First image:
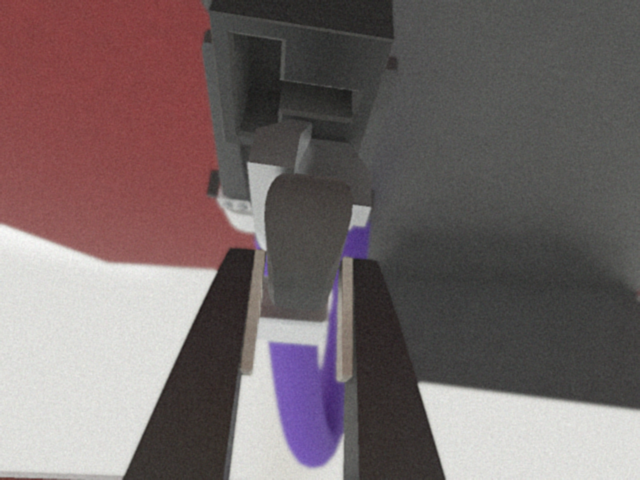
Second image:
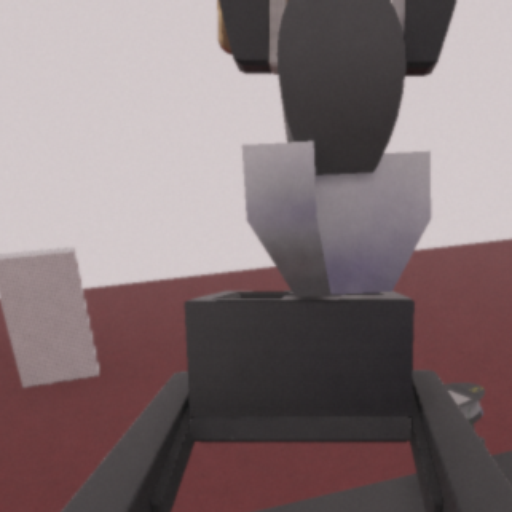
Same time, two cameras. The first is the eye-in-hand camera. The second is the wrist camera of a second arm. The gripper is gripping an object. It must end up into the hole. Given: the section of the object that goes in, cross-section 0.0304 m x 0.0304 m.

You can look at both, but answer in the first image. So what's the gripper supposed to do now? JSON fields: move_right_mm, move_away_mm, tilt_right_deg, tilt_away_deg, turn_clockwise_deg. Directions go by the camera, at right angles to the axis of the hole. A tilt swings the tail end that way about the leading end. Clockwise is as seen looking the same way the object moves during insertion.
{"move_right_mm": -7.5, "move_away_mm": -15.2, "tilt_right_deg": 2, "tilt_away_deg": 2, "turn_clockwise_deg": 2}
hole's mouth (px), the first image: (296, 99)
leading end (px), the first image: (318, 145)
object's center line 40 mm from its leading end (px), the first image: (301, 268)
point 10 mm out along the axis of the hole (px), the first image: (292, 127)
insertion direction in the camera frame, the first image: [0.06, -0.86, 0.50]
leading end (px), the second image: (343, 293)
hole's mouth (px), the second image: (303, 294)
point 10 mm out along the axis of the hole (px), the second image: (303, 244)
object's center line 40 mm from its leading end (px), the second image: (334, 54)
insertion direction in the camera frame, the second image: [0.01, 0.98, 0.21]
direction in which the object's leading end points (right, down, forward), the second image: [0.05, 0.98, 0.17]
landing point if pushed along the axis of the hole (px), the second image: (343, 298)
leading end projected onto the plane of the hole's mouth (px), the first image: (319, 143)

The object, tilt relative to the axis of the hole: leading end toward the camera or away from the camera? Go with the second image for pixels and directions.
toward

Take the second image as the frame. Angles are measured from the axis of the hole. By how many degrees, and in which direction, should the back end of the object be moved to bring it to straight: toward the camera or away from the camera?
1.8°, toward the camera
